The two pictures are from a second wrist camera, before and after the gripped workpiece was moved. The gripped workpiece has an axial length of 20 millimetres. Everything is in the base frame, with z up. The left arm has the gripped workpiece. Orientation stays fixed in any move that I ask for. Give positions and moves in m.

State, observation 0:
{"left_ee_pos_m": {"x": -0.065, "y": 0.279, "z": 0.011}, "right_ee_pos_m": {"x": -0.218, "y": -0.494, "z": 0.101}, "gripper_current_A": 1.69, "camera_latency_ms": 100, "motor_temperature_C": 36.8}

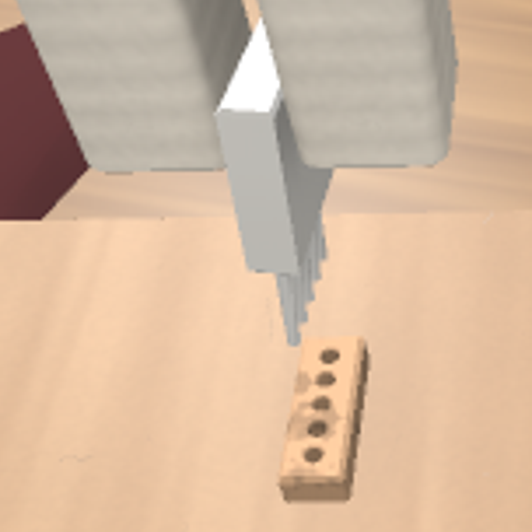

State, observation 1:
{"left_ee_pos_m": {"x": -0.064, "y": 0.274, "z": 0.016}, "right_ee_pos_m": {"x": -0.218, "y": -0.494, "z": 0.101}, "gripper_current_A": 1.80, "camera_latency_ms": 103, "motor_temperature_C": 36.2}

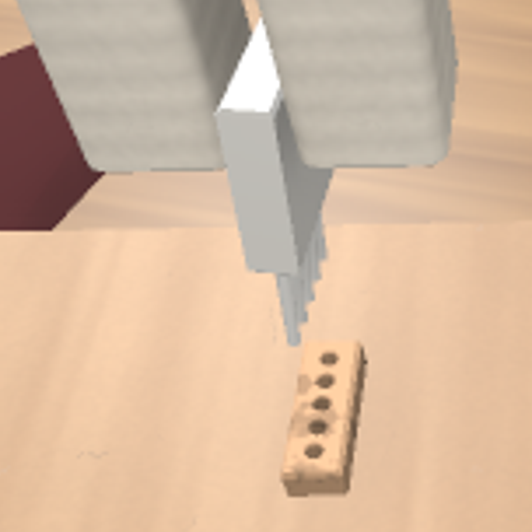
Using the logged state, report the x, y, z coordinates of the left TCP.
{"x": -0.064, "y": 0.274, "z": 0.016}
